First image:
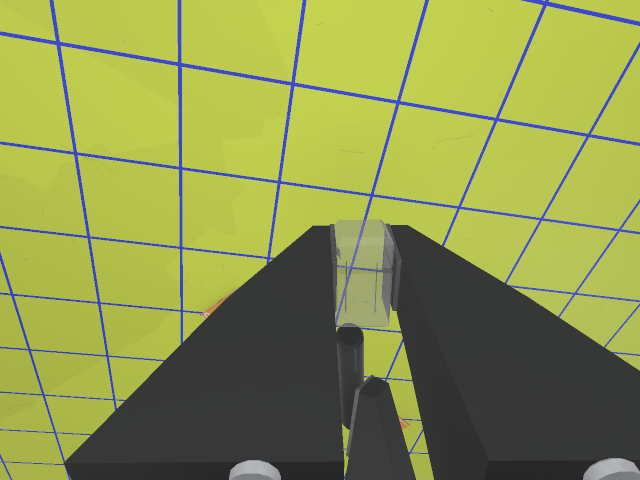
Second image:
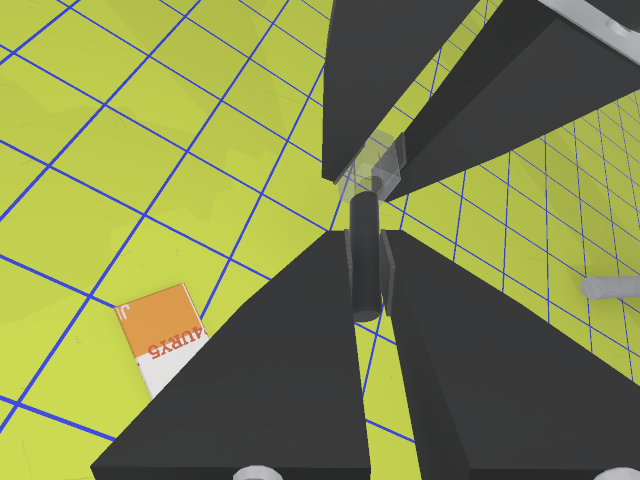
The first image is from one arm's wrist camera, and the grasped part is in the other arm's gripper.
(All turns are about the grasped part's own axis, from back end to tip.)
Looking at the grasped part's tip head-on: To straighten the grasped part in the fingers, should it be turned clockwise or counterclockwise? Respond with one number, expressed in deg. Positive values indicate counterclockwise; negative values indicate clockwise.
-28
